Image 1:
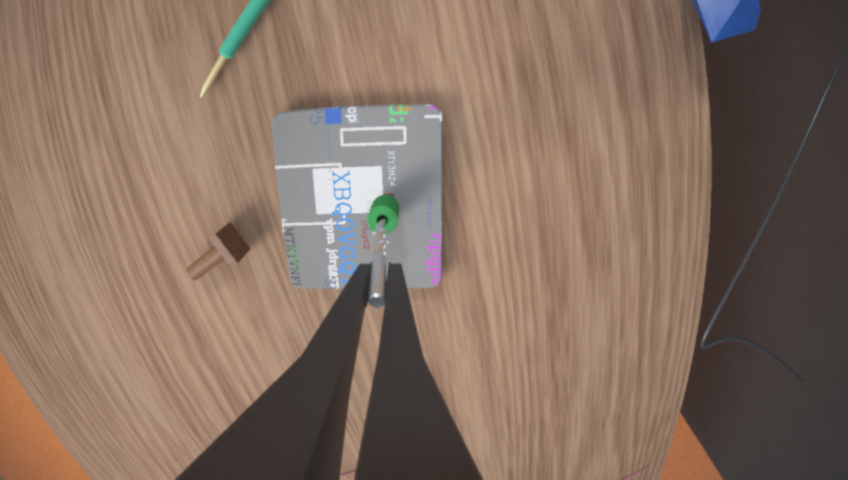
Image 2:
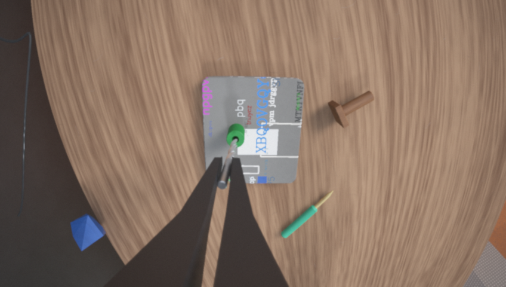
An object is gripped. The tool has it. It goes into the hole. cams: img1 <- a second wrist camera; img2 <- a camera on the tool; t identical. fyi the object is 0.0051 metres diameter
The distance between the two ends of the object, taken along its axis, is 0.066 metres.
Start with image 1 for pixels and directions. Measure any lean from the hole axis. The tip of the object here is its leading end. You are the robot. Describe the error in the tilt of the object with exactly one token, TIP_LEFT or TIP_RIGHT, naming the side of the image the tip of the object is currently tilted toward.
TIP_LEFT

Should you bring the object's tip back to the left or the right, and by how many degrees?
The right, 3°

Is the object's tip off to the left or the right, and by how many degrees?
The left, 3°
